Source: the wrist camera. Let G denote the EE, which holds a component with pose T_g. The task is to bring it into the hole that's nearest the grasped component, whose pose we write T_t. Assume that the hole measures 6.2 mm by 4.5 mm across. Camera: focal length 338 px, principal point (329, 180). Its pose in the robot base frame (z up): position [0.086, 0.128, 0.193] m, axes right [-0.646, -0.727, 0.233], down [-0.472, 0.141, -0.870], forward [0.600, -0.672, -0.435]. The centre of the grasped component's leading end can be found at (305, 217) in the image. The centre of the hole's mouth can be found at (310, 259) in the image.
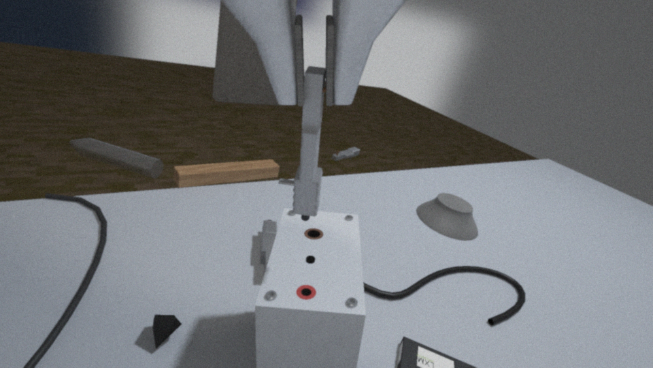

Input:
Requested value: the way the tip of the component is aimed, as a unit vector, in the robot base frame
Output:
[0.02, -0.20, -0.98]

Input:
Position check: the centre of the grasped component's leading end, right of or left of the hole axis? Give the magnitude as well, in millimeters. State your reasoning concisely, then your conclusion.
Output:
Tip at (305, 217), hole at (310, 259)
Gap along the axis ≈ 24.9 mm
Pushed straight in, it lands at (303, 261)
Its miss has a component of 7.3 px left
Scale that way ≈ 2.08 px/mm
Offset = 7.3 / 2.08 = 3.5 mm
Answer: Left, 3.5 mm

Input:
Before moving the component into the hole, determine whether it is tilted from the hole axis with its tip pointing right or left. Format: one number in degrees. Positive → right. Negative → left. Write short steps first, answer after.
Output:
Tip at (305, 217)
50 mm back along its center line: (312, 113)
If it were straight, that would be at (312, 106)
The difference has a component of 1.4 px right
At about 2.69 px/mm, that's 1.4 / 2.69 = 0.5 mm
Its back end leans asin(0.5 / 50) = 1° that way, so its tip points left
Answer: -1

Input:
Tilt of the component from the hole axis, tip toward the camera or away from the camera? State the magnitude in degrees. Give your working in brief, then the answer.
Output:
If it were straight, the component would be seen about 57° from end-on
It's seen about 48° from end-on
Its back end leans 57 - 48 = 9° toward the camera, so its tip points away from the camera
Answer: Away, 9°

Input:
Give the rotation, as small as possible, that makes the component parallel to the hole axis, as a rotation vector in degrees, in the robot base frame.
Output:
[5, 7, -1]

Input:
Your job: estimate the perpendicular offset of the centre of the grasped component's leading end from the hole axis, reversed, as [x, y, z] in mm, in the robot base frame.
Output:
[-1.1, -3.6, 0.5]

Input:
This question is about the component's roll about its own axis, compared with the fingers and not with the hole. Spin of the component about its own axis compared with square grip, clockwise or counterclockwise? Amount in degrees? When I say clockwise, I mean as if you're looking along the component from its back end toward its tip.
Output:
Hard to tell from this view: somewhere between 21° clockwise and 11° counterclockwise. I'd look again from closer, or from another side.
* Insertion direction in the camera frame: [-0.08, 0.89, 0.44]
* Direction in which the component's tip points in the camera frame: [-0.09, 0.81, 0.57]
